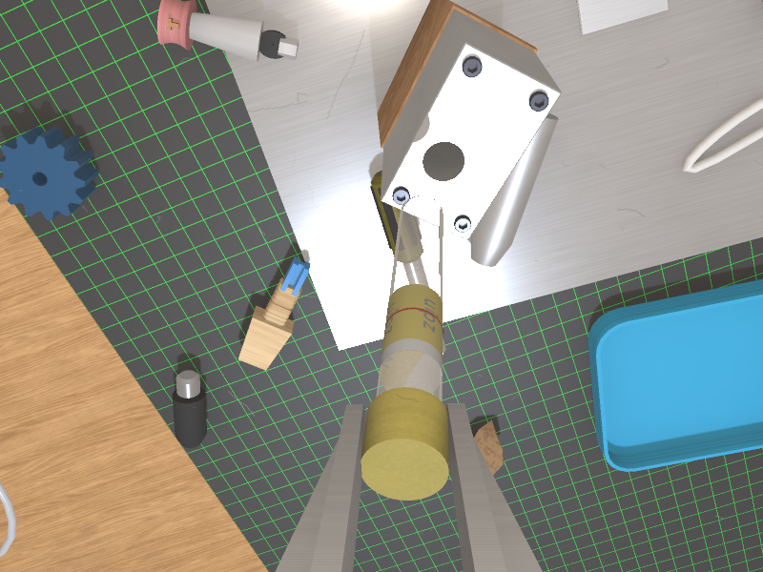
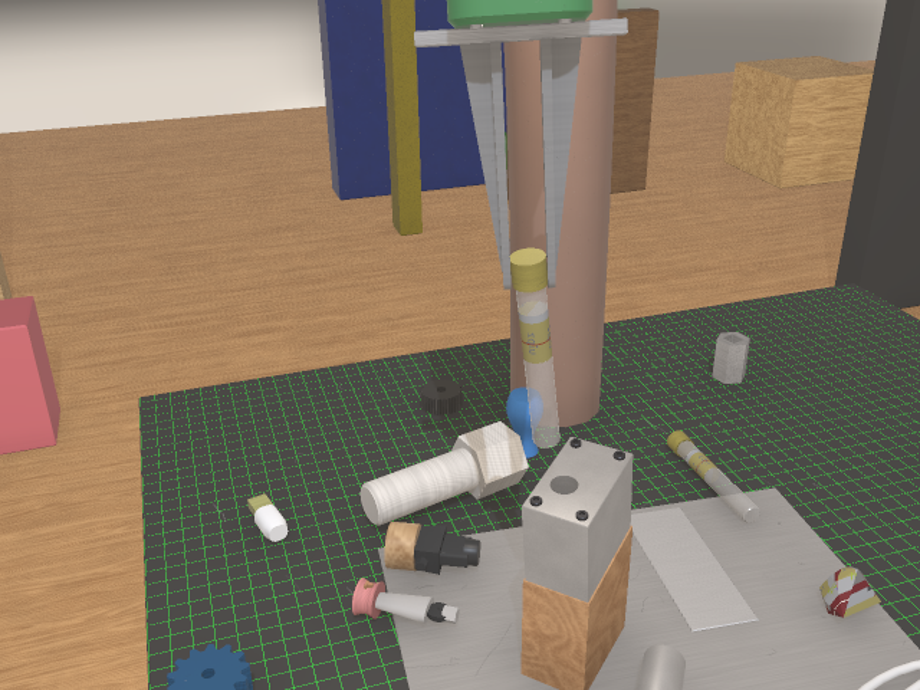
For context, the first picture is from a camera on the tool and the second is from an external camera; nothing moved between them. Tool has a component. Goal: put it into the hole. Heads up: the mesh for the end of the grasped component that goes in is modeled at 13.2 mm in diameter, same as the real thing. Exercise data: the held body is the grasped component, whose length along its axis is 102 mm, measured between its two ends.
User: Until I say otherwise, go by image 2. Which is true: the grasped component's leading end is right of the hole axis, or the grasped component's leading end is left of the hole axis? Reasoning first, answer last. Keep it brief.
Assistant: Leading end at [546, 440], hole at [564, 484]
Gap along the axis ≈ 32.1 mm
Pushed straight in, it lands at [548, 489]
Its miss has a component of 16.2 px left
Scale that way ≈ 1.97 px/mm
Offset = 16.2 / 1.97 = 8.2 mm
So: left
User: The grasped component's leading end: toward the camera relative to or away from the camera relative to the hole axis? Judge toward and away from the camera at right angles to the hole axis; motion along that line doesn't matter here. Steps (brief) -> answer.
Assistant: Image 2: leading end at [546, 440], hole at [564, 484]
Image 1: leading end at [421, 213], hole at [443, 161]
Let g be the gap along the axis, d the offset away from image 2's camera, and s the offset to the right in image 2
s ≈ -8.2 mm
In image 2 it looks 21.4 mm out along the axis: 0.75 g + 0.67 d + 0.01 s = 21.4
In image 1 it looks 14.4 mm out along the axis: 0.39 g - 0.91 d + 0.17 s = 14.4
Solving: g = 31.9 mm, d = -3.7 mm
So: toward
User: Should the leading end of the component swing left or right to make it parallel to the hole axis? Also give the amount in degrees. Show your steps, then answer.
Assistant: Leading end at [546, 440]
50 mm back along its center line: [537, 356]
If it were straight, that would be at [544, 355]
The difference has a component of 6.2 px left
At about 2.18 px/mm, that's 6.2 / 2.18 = 2.8 mm
Its back end leans asin(2.8 / 50) = 3° that way, so its leading end points right
So: left, 3 degrees
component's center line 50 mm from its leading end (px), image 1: [415, 306]
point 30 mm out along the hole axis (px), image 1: [449, 199]
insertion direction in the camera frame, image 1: [0.02, -0.55, 0.84]
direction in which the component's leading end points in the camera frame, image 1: [0.08, -0.54, 0.84]
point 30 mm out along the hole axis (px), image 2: [563, 438]
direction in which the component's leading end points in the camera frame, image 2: [0.13, 0.83, 0.54]
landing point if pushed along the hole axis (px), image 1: [419, 171]
